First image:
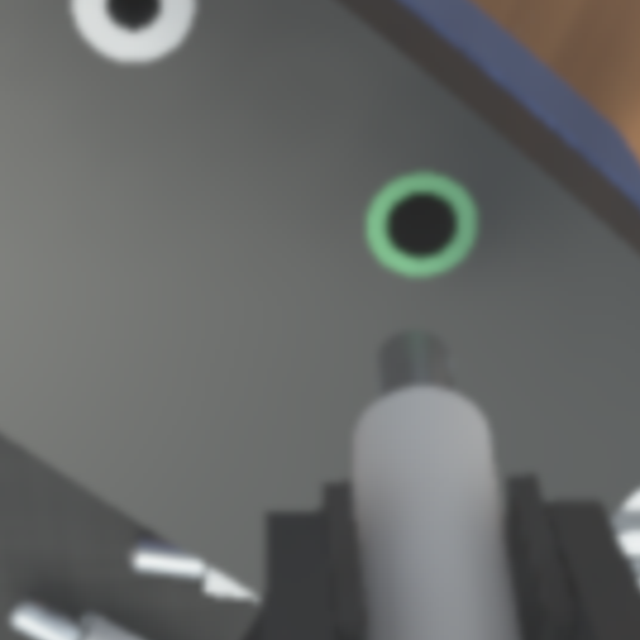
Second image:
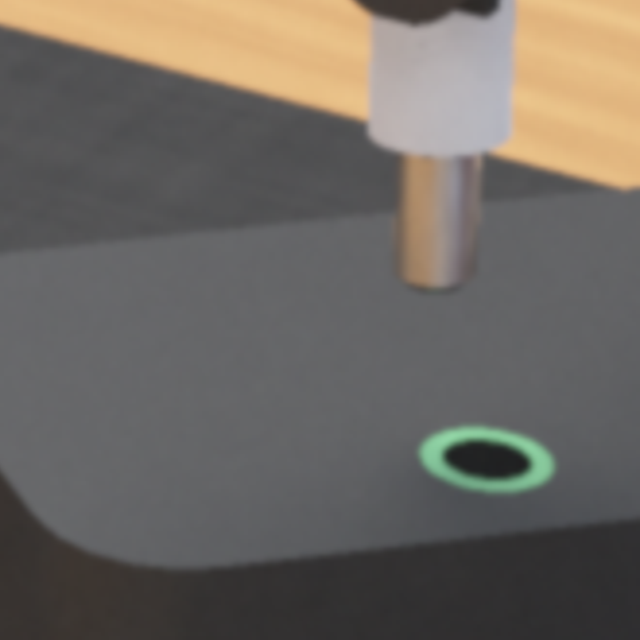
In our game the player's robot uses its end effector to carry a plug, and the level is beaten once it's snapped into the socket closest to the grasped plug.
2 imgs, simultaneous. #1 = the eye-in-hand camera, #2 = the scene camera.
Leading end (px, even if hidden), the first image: [412, 355]
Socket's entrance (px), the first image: [421, 225]
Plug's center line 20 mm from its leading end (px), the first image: [429, 527]
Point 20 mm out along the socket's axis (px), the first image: [452, 339]
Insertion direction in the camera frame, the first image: [-0.01, -0.55, 0.84]
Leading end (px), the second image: [434, 282]
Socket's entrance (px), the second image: [487, 460]
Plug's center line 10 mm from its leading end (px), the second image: [438, 145]
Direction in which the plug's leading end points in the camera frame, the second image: [0.07, 0.93, 0.36]
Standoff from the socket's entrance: 11.1 mm
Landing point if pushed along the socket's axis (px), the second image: [417, 426]
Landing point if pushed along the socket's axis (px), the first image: [399, 291]
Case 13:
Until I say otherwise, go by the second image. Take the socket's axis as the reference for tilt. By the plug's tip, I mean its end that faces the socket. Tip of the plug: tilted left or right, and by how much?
Right by 4°
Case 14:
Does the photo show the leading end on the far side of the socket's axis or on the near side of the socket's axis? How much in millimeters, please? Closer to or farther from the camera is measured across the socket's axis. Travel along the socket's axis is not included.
Far side, 3.8 mm
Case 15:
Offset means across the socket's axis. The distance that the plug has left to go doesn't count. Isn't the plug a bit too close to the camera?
No
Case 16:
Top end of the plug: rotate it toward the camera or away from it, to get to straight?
Toward
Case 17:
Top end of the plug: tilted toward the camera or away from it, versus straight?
Away
